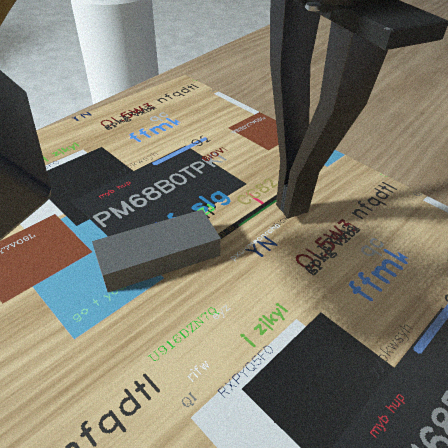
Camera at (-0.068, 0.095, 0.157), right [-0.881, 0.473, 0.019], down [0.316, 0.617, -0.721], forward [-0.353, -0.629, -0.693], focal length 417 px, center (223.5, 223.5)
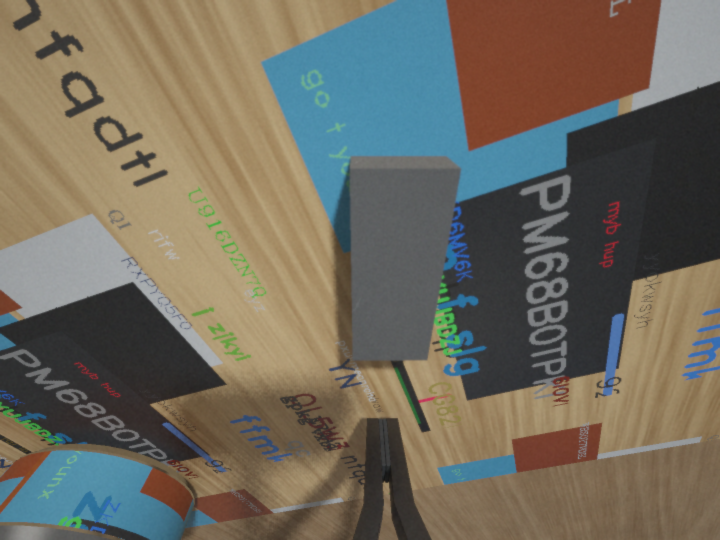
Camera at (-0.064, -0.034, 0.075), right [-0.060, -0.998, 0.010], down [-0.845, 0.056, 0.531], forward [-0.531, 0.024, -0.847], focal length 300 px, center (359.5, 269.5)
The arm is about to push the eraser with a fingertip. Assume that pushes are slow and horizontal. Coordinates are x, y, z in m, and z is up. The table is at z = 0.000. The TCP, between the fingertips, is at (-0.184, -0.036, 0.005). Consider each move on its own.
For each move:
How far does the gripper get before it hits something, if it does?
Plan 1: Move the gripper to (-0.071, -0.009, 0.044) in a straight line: All the way
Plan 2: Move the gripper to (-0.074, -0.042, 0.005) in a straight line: About 0.042 m
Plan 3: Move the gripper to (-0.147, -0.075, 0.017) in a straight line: All the way
